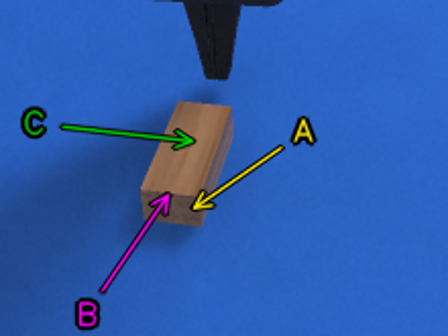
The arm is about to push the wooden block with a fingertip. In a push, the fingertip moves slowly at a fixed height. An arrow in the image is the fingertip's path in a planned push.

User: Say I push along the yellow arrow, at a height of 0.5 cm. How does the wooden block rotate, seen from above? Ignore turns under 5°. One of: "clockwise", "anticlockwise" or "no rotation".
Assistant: clockwise

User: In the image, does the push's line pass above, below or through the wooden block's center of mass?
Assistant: Below it
